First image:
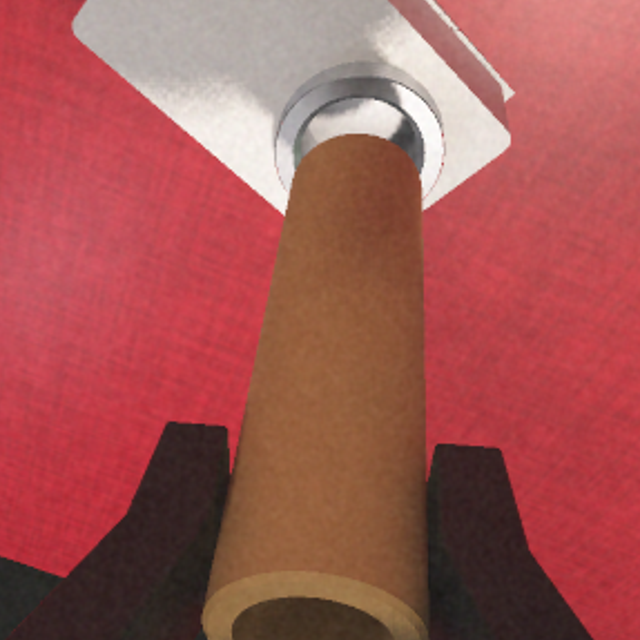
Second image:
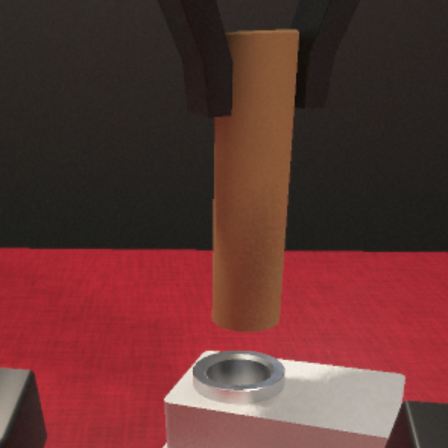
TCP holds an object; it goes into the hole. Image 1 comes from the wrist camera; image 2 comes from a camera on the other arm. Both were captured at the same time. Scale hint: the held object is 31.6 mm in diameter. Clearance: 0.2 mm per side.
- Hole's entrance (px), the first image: [358, 157]
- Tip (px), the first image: [355, 194]
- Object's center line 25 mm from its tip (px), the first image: [350, 253]
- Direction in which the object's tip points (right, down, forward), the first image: [0.14, -0.70, 0.70]
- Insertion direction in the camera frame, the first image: [0.13, -0.73, 0.67]
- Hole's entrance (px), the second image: [238, 368]
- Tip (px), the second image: [245, 318]
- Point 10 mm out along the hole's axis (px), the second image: [238, 350]
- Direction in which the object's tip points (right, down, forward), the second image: [0.03, 0.89, 0.46]
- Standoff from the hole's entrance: 30.2 mm
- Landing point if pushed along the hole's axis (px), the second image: [245, 375]
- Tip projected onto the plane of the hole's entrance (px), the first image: [360, 131]
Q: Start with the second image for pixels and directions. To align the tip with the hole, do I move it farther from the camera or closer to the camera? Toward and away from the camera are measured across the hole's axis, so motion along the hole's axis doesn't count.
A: Farther
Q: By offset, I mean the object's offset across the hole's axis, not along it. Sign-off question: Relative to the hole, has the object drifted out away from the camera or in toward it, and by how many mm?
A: In toward the camera, 6.9 mm
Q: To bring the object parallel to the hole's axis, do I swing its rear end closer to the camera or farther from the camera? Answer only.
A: Farther
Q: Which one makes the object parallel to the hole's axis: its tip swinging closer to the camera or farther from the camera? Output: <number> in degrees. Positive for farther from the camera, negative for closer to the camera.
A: -2
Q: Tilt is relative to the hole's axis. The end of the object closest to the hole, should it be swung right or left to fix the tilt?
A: It should be swung right.
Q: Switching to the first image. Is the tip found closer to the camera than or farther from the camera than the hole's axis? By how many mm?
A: 7.8 mm closer
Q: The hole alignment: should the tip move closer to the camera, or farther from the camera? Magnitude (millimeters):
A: 7.8 mm farther
